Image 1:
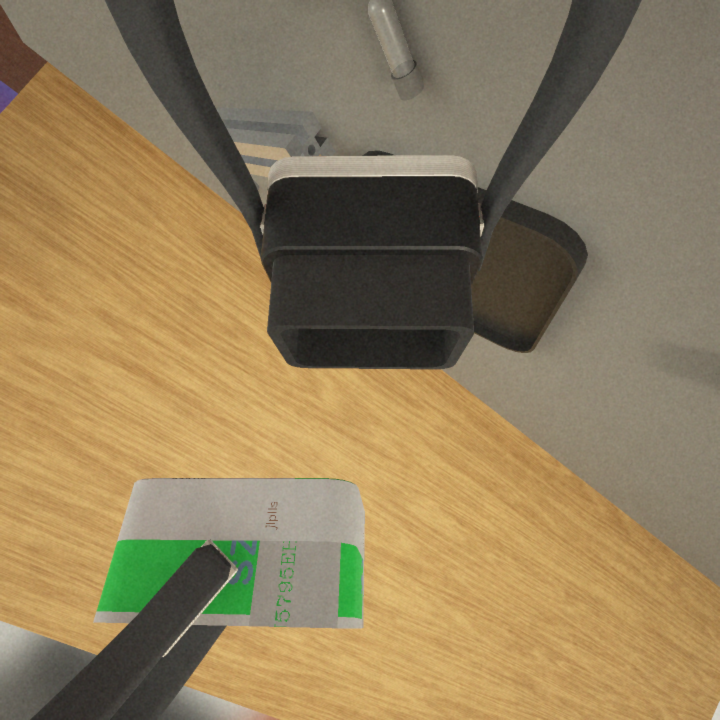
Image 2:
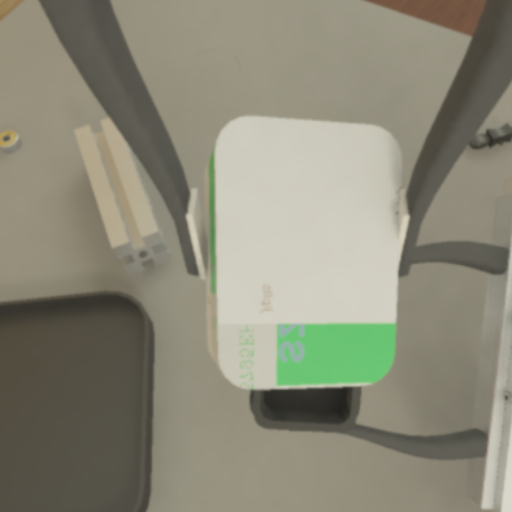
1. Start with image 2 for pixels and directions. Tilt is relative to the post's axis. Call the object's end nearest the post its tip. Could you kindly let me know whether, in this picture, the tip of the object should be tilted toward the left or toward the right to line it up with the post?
The tip should be tilted toward the right.
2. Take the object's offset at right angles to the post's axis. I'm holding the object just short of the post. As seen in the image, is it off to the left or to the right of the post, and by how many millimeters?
To the left, 7.5 mm
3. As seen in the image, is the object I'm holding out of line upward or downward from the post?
upward
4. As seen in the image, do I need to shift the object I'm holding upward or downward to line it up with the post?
downward
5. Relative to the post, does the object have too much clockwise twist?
No.
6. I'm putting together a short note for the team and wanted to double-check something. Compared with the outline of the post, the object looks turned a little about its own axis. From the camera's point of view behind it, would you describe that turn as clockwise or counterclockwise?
Counterclockwise
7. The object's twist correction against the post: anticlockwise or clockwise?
The twist correction is clockwise.
